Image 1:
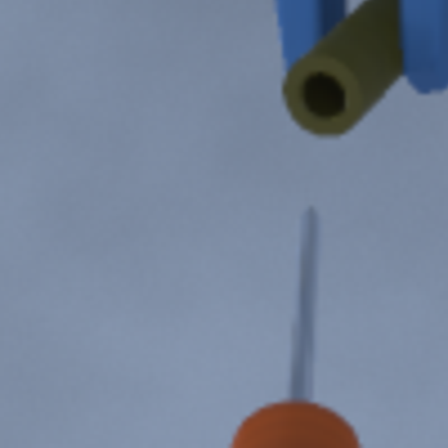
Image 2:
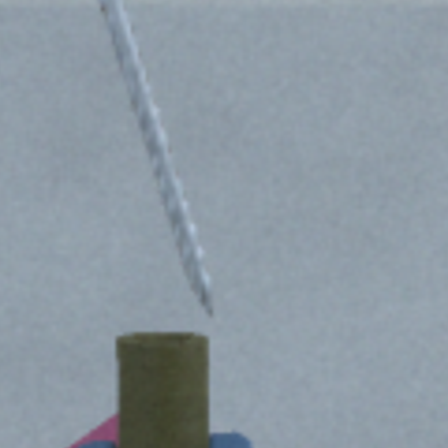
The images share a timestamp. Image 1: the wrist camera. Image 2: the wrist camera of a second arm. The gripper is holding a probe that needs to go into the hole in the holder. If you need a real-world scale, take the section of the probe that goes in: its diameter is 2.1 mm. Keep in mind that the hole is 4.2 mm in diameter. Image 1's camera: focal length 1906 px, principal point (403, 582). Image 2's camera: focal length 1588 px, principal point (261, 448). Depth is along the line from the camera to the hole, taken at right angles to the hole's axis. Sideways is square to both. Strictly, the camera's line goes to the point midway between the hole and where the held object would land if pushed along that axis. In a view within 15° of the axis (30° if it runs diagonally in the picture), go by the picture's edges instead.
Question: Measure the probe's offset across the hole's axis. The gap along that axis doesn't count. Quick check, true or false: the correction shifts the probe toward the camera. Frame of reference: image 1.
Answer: True
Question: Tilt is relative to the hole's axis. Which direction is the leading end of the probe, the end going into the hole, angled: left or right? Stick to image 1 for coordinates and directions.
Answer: left
